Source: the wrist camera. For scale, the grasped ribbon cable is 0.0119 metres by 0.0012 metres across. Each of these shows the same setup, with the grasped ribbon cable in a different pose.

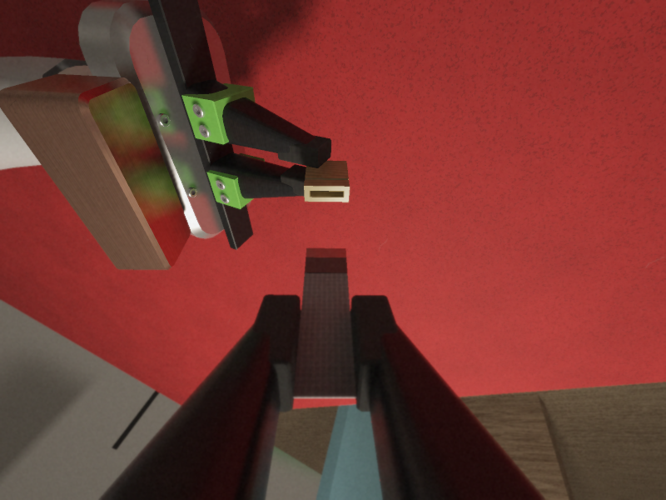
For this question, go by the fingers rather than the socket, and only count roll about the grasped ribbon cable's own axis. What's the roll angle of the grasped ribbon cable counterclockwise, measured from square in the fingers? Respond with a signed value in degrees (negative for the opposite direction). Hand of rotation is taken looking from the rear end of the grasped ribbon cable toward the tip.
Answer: 0
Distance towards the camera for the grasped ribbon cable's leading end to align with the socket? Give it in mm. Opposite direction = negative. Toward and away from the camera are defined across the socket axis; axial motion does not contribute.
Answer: 0.0
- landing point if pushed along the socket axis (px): (326, 194)
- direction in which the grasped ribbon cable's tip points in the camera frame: [-0.01, -0.70, 0.72]
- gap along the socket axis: 32.0 mm

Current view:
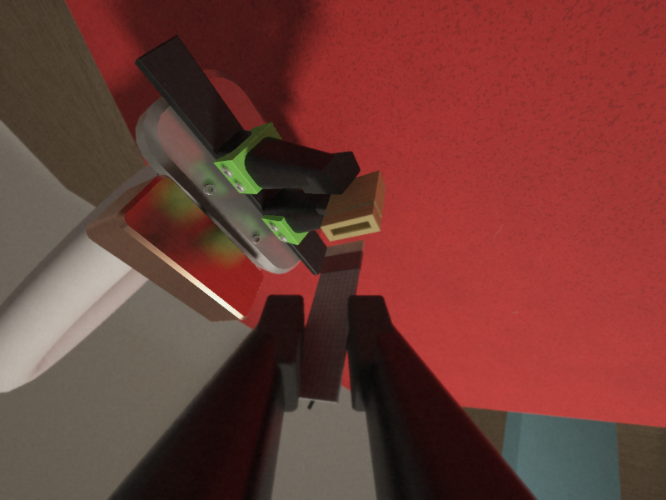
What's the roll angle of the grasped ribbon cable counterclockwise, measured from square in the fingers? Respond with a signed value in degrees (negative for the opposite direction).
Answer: +29
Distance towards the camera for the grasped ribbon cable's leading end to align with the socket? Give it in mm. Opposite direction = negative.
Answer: 0.0
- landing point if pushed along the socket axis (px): (349, 228)
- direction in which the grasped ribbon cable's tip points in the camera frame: [0.20, -0.76, 0.62]
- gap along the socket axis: 6.6 mm

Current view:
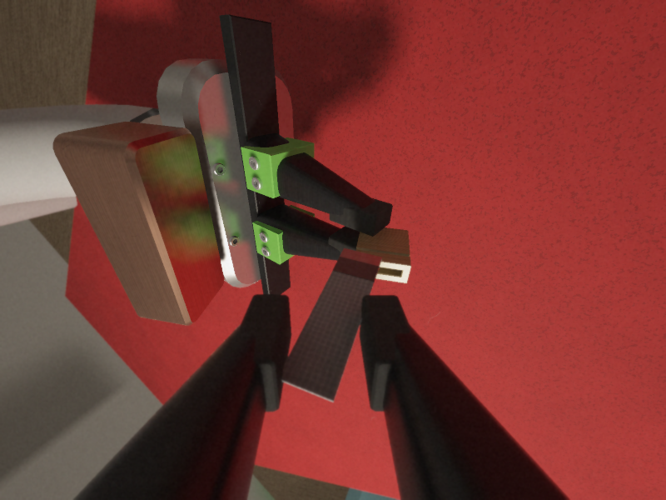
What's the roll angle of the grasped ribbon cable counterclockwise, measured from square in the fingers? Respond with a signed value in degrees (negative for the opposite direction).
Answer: +1
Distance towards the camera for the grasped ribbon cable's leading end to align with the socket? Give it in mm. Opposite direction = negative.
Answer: -6.7
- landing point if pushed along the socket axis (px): (363, 250)
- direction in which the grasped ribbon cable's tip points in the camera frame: [0.35, -0.64, 0.69]
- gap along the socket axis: 1.7 mm

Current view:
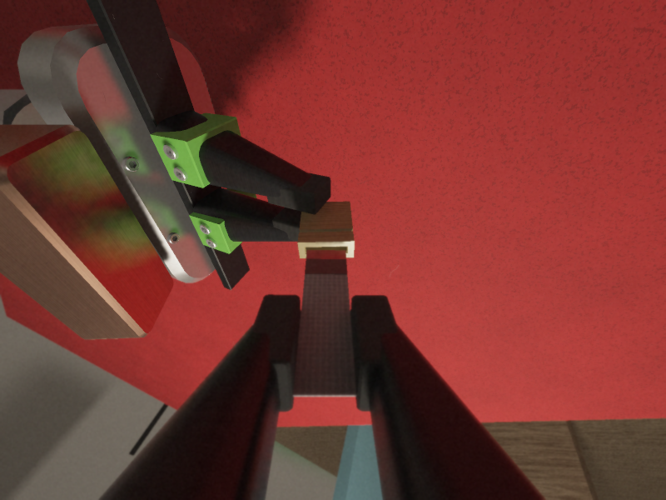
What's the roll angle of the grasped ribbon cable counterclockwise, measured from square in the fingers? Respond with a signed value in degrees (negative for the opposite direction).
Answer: 0
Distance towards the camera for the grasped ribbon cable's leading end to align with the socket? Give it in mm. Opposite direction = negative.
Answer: -1.7
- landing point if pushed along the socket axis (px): (326, 246)
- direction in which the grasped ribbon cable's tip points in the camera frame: [-0.01, -0.67, 0.74]
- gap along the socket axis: 2.5 mm

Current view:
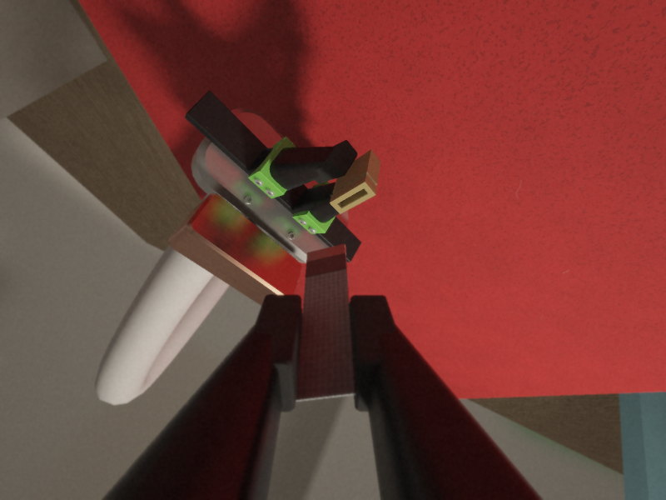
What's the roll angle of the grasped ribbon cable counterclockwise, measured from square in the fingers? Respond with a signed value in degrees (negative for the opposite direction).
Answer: +18
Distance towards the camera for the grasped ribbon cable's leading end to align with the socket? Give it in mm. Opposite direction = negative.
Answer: -3.4
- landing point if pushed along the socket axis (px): (342, 189)
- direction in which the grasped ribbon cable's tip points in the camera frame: [-0.01, -0.70, 0.72]
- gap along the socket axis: 30.0 mm

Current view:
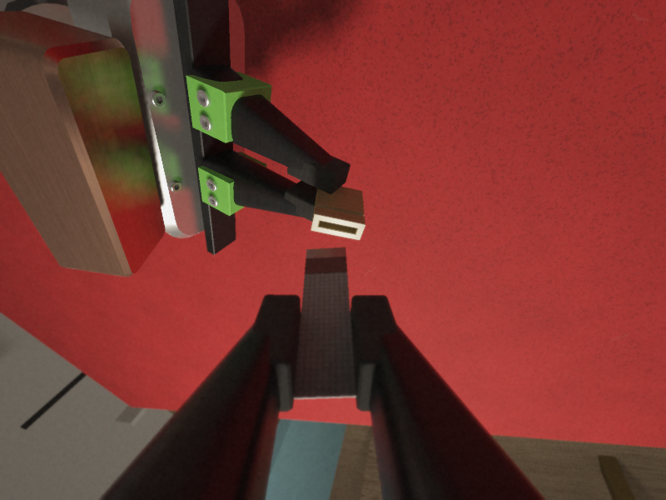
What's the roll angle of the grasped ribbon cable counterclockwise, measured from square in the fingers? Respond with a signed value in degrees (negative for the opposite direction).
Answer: +5
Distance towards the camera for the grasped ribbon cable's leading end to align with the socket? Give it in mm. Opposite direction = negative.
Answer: -1.1
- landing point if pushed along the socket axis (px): (328, 224)
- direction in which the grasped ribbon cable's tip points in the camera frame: [-0.01, -0.70, 0.72]
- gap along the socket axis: 12.7 mm

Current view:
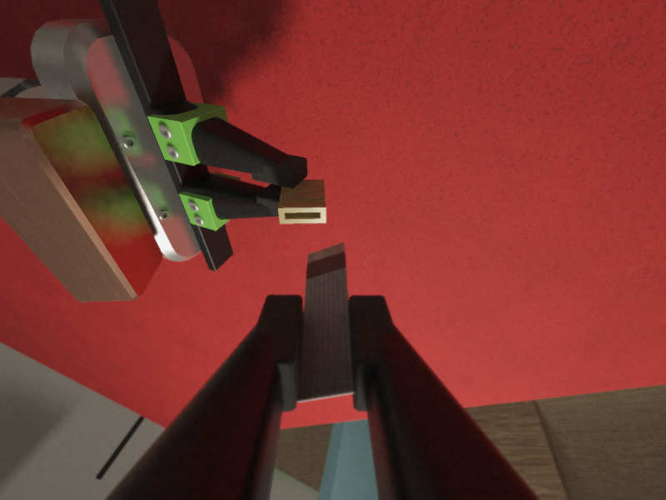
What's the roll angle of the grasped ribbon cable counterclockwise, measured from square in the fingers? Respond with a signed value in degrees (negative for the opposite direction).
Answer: +25
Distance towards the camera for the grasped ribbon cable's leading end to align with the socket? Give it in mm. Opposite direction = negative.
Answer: -2.9
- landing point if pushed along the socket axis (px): (323, 209)
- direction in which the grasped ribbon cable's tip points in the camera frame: [-0.01, -0.70, 0.72]
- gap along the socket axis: 22.9 mm

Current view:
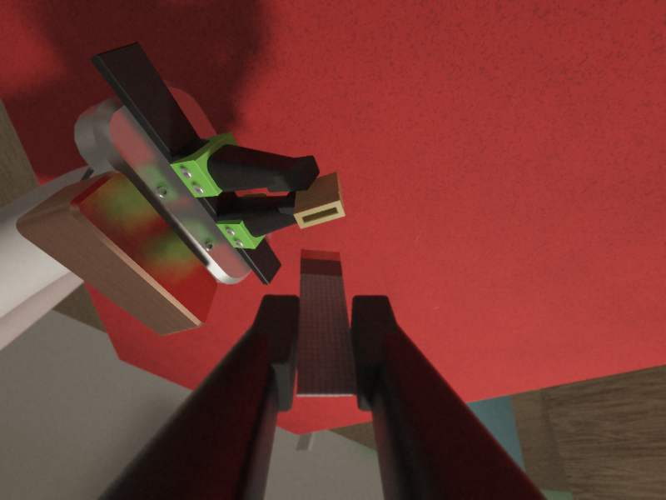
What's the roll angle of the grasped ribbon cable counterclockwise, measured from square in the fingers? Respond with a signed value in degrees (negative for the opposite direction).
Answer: -8
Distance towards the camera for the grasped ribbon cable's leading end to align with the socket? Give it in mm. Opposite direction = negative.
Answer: -0.1
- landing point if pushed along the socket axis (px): (319, 215)
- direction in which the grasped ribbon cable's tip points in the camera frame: [-0.07, -0.66, 0.75]
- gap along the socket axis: 20.1 mm
